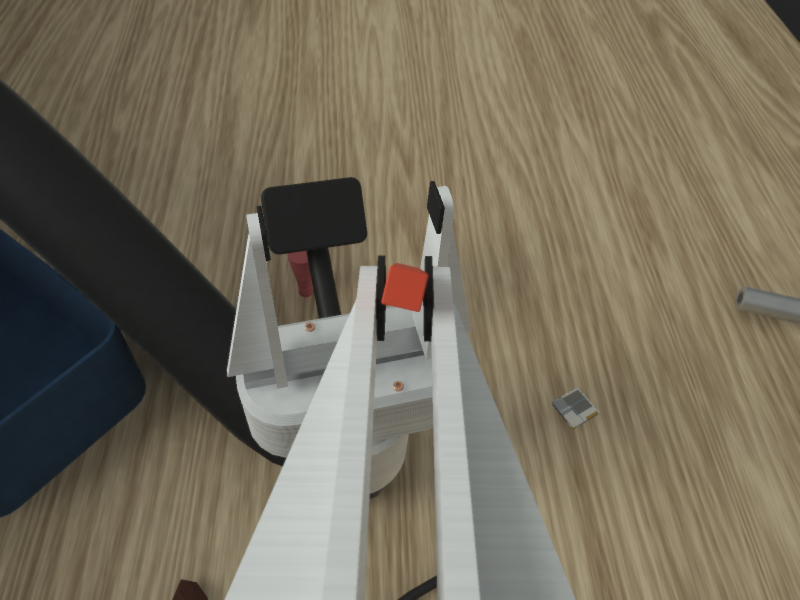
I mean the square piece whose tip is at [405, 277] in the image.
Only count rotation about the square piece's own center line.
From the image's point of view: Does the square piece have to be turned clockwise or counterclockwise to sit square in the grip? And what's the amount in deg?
counterclockwise, 12 degrees
